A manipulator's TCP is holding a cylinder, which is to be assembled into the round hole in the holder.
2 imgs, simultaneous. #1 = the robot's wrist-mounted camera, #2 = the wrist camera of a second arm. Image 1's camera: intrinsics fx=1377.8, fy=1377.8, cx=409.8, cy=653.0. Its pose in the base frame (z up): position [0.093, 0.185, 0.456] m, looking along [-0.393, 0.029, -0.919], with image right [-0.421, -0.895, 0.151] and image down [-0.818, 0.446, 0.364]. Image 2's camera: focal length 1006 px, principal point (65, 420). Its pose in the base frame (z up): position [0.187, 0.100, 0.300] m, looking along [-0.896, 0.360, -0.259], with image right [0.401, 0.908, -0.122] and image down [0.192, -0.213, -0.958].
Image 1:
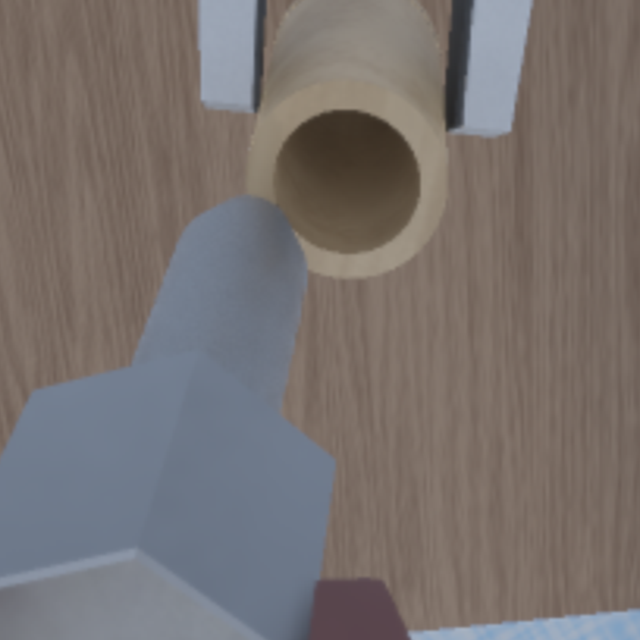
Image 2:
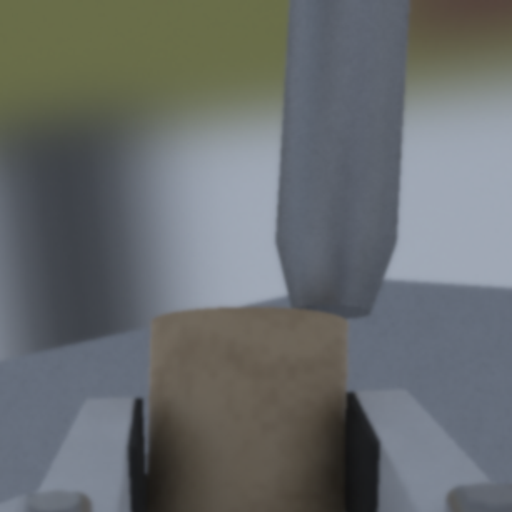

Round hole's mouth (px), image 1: (347, 184)
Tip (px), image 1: (251, 235)
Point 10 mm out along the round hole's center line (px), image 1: (344, 216)
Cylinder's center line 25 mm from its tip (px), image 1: (223, 330)
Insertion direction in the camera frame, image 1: [0.00, -0.65, 0.76]
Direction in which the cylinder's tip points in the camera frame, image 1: [0.04, -0.65, 0.75]
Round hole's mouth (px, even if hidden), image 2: (247, 323)
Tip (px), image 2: (331, 312)
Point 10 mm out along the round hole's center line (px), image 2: (249, 248)
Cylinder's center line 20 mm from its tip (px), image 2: (339, 167)
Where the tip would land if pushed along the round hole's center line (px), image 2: (330, 333)
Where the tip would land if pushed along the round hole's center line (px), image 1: (253, 226)
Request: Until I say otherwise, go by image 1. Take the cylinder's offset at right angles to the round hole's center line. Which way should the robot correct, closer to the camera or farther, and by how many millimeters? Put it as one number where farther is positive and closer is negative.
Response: -8 mm
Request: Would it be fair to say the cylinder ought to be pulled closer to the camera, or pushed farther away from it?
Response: pulled
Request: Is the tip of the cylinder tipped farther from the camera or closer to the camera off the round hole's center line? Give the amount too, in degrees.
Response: 0.8° closer
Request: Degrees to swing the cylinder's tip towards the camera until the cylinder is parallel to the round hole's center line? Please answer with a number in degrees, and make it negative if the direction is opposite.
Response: -0.8
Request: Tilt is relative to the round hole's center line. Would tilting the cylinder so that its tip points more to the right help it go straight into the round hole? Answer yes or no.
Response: no
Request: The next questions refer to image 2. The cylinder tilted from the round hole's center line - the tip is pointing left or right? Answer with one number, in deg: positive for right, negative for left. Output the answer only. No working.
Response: -2.1
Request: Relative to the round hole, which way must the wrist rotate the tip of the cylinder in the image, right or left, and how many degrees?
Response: Right, 2.1 degrees
